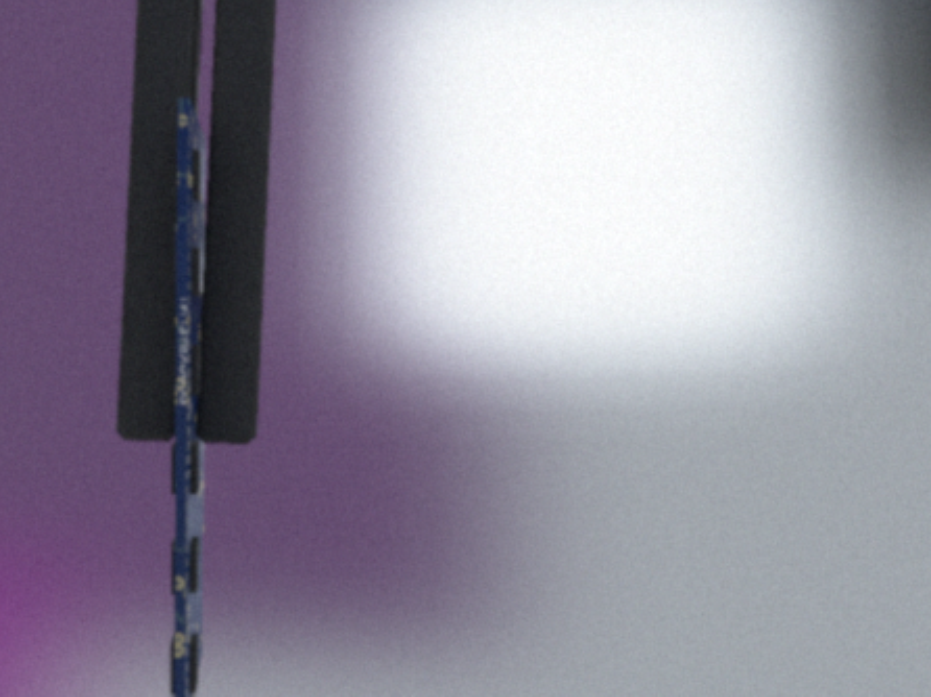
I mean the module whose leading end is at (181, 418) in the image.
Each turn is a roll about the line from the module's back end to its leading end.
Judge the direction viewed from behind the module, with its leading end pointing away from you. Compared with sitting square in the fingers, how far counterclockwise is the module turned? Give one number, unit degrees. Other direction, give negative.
-2
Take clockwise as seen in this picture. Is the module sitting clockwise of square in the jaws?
no
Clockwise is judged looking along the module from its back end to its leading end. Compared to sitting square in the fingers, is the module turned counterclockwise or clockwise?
clockwise
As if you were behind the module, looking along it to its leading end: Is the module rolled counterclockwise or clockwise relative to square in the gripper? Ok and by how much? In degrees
clockwise, 2 deg
